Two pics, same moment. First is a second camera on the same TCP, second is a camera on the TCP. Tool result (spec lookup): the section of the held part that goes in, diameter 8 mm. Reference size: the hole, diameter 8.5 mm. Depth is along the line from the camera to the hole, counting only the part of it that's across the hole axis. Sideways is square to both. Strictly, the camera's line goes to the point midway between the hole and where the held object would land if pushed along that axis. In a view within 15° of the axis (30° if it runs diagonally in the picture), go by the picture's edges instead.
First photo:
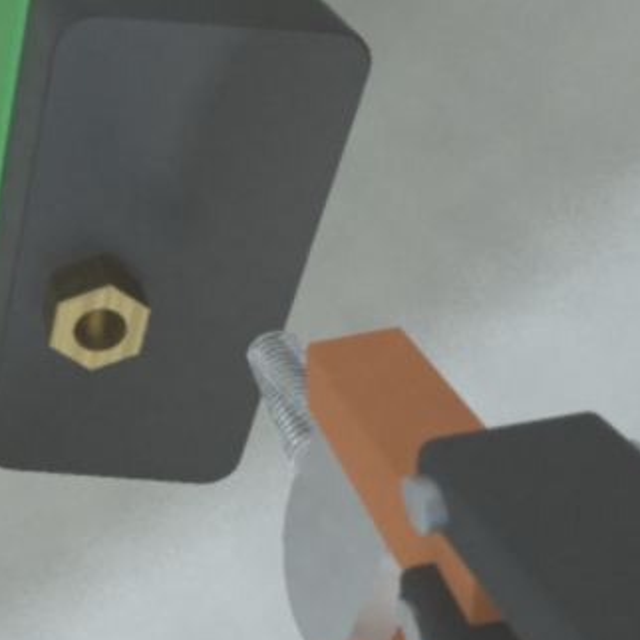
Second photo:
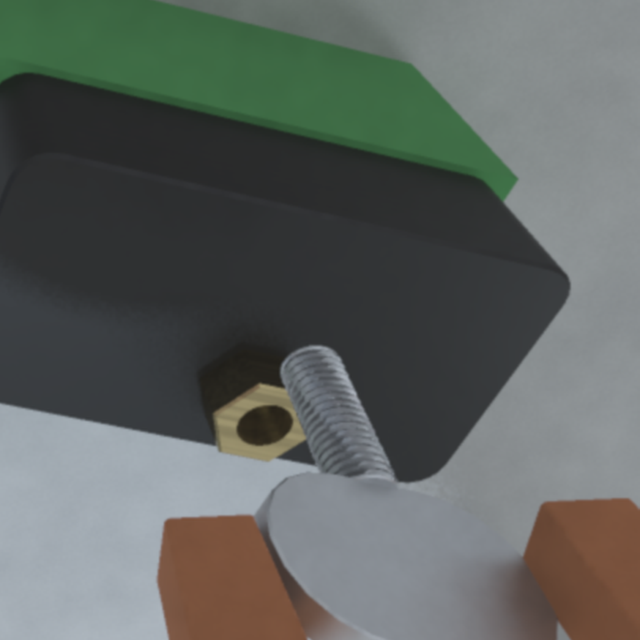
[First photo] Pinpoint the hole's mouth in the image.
(100, 330)
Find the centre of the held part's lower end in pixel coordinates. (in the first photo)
(275, 351)
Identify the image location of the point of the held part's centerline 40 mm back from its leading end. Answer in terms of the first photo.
(370, 567)
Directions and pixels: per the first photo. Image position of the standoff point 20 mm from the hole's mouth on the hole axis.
(124, 414)
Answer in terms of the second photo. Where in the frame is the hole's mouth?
(264, 425)
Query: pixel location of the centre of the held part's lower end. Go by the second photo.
(309, 366)
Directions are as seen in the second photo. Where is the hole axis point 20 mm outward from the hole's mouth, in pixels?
(307, 525)
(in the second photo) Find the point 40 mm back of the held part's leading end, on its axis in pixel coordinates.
(422, 626)
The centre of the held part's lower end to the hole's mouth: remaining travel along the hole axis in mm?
13 mm
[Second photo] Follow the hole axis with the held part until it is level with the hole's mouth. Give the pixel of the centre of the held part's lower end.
(279, 306)
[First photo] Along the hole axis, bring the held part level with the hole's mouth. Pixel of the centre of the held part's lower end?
(248, 299)
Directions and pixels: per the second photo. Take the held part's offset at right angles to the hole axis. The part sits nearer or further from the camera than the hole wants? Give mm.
Nearer, 21 mm.
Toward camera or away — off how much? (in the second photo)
21 mm toward the camera.
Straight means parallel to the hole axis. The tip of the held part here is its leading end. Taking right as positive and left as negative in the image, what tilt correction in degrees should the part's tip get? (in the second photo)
-2°
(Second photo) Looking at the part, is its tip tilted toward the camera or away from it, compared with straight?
toward
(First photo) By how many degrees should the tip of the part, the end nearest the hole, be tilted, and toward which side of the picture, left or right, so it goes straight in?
2° to the left
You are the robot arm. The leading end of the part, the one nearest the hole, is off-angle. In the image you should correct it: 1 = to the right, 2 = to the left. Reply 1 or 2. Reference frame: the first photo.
2
